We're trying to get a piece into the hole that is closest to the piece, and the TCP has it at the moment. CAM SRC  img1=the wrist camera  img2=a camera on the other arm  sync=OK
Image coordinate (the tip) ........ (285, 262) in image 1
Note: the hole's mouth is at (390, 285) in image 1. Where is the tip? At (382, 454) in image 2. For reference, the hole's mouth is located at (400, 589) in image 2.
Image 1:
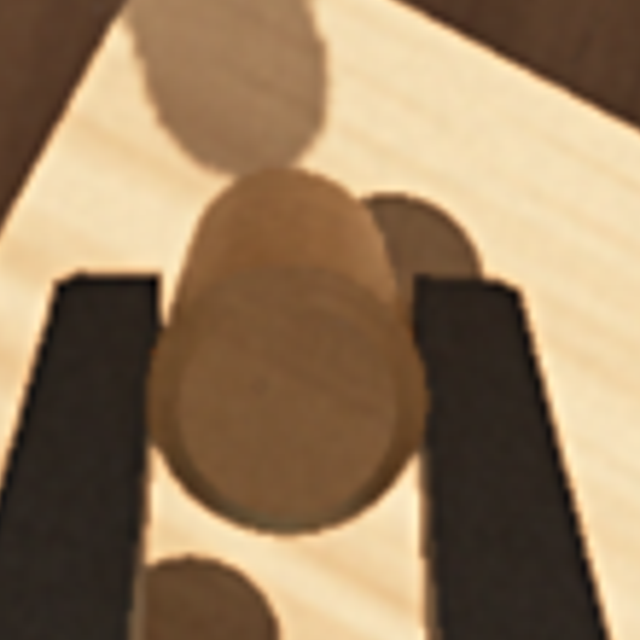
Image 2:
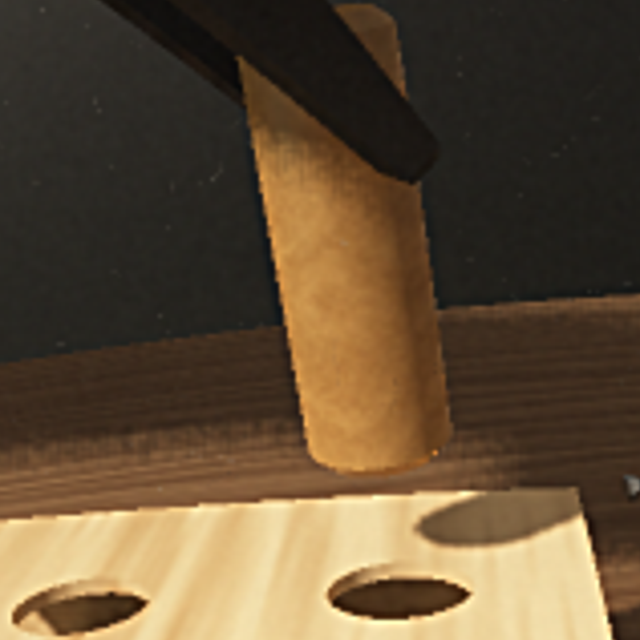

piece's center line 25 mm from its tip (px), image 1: (286, 319)
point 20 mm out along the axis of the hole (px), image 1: (383, 302)
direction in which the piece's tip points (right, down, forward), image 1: [0.02, -0.12, 0.99]
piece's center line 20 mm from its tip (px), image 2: (358, 296)
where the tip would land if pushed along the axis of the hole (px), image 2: (390, 561)
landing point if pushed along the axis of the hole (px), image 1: (297, 254)

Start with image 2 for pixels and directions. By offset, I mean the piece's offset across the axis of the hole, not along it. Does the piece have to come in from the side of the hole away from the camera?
Yes

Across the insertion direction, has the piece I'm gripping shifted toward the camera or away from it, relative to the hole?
It has shifted away from the camera.

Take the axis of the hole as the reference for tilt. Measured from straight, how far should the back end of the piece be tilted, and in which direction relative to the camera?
7°, away from the camera

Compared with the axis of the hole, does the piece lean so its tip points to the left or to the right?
right

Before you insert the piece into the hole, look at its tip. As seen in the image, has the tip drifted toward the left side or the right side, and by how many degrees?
The right side, 4 degrees

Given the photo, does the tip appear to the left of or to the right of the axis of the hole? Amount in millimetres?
1 mm left

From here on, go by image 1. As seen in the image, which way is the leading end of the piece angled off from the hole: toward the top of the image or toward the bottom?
top

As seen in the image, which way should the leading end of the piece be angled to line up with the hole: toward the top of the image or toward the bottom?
bottom
